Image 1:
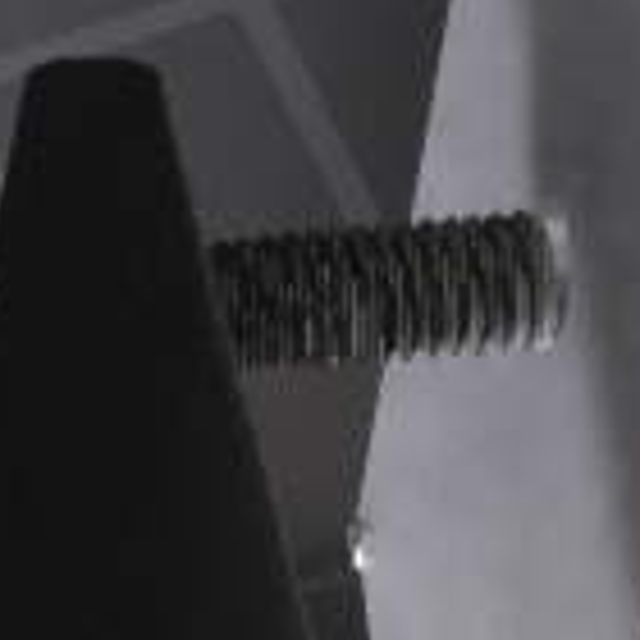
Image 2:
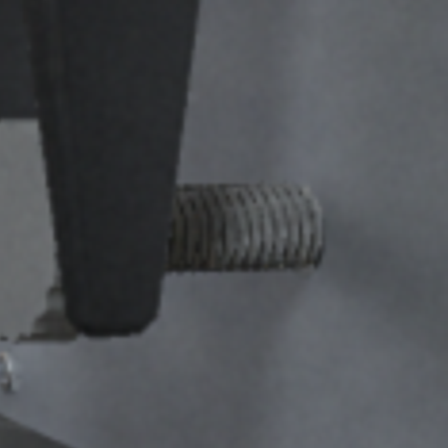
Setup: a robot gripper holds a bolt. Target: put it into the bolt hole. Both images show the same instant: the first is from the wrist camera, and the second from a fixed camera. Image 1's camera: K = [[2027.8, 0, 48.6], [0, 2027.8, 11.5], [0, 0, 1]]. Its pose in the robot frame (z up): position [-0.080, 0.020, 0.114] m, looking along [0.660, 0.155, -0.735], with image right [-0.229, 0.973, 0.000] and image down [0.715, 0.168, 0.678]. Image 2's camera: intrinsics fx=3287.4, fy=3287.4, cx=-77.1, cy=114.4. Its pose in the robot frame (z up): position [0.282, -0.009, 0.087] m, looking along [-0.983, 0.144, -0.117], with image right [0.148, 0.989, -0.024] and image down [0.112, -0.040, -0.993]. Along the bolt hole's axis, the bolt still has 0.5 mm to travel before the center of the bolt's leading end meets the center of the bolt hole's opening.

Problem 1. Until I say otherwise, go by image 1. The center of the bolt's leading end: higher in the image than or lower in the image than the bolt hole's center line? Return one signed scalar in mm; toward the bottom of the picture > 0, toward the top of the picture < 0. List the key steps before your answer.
Tip at (540, 278), bolt hole at (549, 260)
Gap along the axis ≈ 0.5 mm
Pushed straight in, it lands at (548, 278)
Its miss has a component of 18.7 px toward the bottom of the picture
Scale that way ≈ 18.22 px/mm
Offset = 18.7 / 18.22 = 1.0 mm
Final answer: 1.0
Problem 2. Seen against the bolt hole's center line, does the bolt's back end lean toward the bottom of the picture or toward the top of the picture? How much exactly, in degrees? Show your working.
Tip at (540, 278)
10 mm back along its center line: (360, 294)
If it were straight, that would be at (359, 278)
The difference has a component of 15.3 px toward the bottom of the picture
At about 18.22 px/mm, that's 15.3 / 18.22 = 0.8 mm
Its back end leans asin(0.8 / 10) = 5° that way, so its tip points toward the top of the picture
Final answer: Down, 5°
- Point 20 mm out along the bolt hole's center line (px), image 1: (187, 260)
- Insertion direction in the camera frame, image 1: [1.00, 0.00, 0.00]
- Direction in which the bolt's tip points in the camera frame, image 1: [1.00, -0.08, 0.02]
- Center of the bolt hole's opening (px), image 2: (301, 230)
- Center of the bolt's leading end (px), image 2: (301, 226)
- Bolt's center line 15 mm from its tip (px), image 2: (154, 229)
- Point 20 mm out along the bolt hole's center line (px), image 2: (99, 248)
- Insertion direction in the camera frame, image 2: [0.93, -0.07, 0.37]
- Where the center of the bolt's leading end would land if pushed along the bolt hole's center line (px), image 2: (306, 225)
